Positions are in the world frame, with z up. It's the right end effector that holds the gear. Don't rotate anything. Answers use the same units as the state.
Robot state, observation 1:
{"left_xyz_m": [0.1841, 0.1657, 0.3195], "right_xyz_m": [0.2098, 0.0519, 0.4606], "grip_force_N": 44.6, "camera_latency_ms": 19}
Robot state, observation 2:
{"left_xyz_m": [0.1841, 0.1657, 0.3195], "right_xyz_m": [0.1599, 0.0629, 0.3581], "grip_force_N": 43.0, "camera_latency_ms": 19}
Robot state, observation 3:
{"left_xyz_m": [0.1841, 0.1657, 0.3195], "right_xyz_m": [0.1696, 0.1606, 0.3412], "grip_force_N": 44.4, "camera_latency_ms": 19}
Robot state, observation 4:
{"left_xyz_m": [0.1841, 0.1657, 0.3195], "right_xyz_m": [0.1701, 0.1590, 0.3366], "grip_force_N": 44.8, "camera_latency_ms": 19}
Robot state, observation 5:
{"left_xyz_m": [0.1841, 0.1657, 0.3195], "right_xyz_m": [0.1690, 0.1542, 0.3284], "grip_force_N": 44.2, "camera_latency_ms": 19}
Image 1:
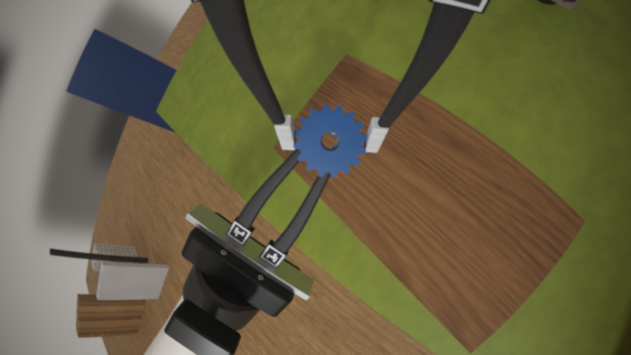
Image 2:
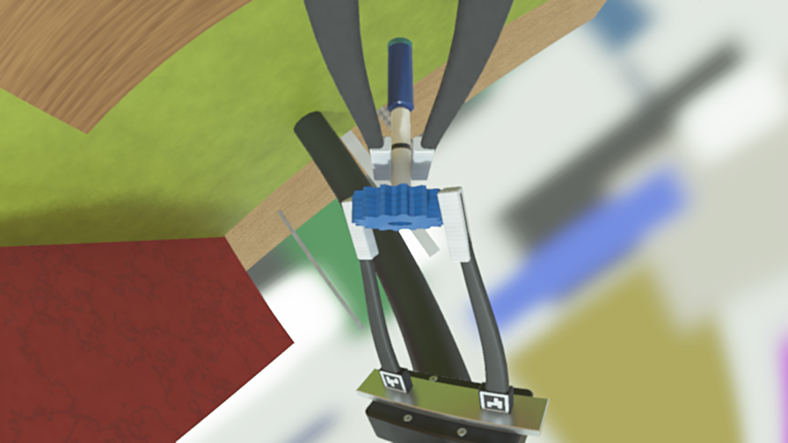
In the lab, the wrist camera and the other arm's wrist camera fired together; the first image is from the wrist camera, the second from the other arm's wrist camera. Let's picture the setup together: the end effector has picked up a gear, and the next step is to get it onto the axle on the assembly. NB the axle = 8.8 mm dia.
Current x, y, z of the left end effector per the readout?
[0.1841, 0.1657, 0.3195]
